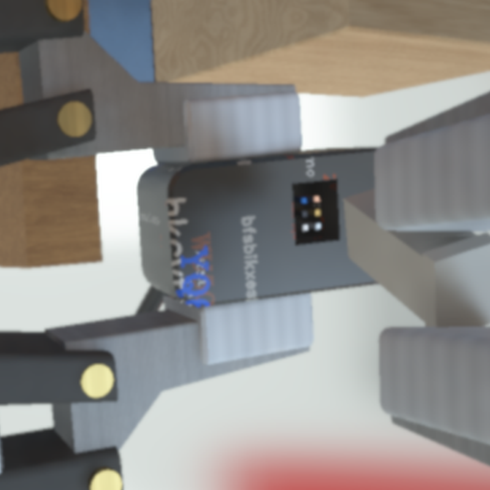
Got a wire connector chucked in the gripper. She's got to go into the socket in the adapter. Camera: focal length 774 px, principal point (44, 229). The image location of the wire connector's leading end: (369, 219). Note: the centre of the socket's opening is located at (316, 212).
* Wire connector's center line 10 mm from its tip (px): (418, 256)
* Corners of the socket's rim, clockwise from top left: (291, 183), (337, 178), (340, 240), (295, 245)
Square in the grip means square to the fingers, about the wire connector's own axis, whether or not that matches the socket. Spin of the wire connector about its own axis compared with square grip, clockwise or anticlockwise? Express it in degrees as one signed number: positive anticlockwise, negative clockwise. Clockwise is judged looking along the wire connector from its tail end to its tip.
21
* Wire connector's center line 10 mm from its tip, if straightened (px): (421, 226)
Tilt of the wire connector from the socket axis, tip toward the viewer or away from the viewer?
Toward
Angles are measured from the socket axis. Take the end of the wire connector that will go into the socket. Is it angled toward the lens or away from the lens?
Toward the lens
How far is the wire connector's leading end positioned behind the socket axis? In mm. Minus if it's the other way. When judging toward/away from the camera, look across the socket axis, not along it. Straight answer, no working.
-1.7
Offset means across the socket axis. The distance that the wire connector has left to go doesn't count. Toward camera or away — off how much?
1.7 mm toward the camera.
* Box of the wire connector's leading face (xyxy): [342, 181, 395, 256]
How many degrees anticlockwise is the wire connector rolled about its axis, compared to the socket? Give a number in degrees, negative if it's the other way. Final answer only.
13
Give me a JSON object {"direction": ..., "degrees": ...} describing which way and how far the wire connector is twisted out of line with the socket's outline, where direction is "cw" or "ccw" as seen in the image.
{"direction": "ccw", "degrees": 13}
